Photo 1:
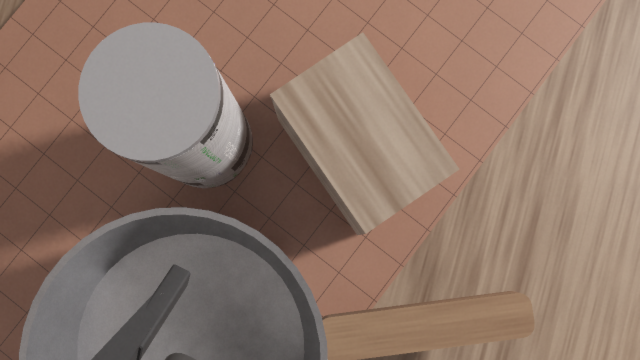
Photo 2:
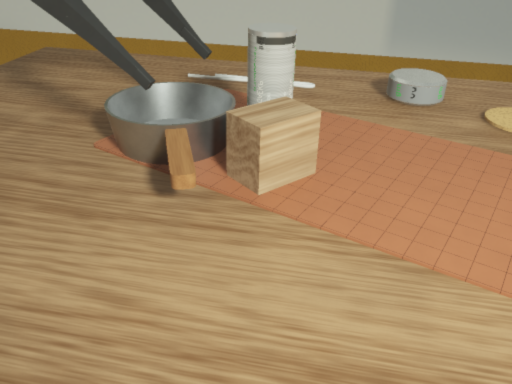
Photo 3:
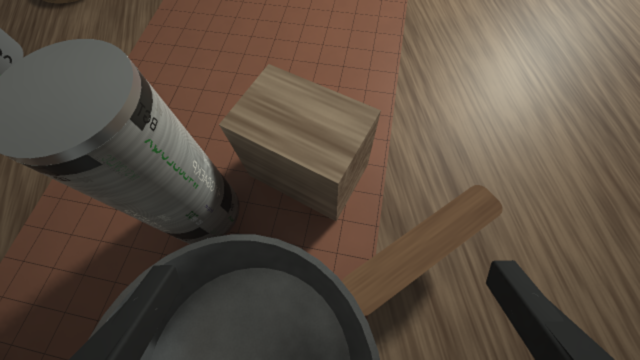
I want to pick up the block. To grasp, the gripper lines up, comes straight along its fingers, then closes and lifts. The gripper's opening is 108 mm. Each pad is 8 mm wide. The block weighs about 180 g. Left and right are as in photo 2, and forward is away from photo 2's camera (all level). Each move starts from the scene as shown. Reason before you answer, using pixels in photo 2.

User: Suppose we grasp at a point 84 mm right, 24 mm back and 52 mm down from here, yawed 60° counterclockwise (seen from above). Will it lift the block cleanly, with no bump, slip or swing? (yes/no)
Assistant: Open fingertips: [233, 113] and [303, 147]
Their height above the table: 53 mm
Way in: clear.
The fingers overlap it by 32 mm from their tips.
Width at the pads: 52 mm
Once gripped, the pads press on it head-on.
Weight: about 180 g
Center of mass: [272, 143]
The pads can hold that.
Answer: yes

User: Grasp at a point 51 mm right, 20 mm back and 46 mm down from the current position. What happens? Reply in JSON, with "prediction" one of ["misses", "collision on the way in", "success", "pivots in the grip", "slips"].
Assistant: Open fingertips: [210, 141] and [253, 104]
Their height above the table: 59 mm
Way in: clear.
The fingers overlap it by 10 mm from their tips.
They meet a corner or a slope.
That's too steep for friction to hold.
Answer: {"prediction": "slips"}

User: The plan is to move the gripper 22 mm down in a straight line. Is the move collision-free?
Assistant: Path of the gripper's tip: [182, 69] to [183, 90]
Height above the table: 105 mm to 84 mm
Nothing is in the way.
Answer: Yes

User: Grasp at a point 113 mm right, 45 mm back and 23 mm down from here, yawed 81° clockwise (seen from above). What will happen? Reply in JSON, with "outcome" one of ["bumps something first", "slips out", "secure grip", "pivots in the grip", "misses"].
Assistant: Open fingertips: [242, 104] and [357, 115]
Their height above the table: 83 mm
Way in: clear.
Between the pads: nothing. They close 11 mm to the side of it.
Answer: {"outcome": "misses"}

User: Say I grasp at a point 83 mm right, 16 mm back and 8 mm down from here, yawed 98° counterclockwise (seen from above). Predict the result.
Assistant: Open fingertips: [212, 78] and [321, 89]
Their height above the table: 97 mm
Way in: clear.
Between the pads: nothing. They close 31 mm to the side of it.
Answer: The fingers miss it, and close on air.

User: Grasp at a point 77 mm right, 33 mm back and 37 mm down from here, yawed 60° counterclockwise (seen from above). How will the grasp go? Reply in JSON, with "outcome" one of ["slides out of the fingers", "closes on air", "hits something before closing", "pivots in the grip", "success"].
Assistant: Open fingertips: [226, 103] and [297, 136]
Their height above the table: 68 mm
Way in: clear.
The fingers overlap it by 9 mm from their tips.
Width at the pads: 52 mm
Once gripped, the pads press on it head-on.
Weight: about 180 g
Center of mass: [272, 143]
The pads can hold that.
Answer: {"outcome": "success"}
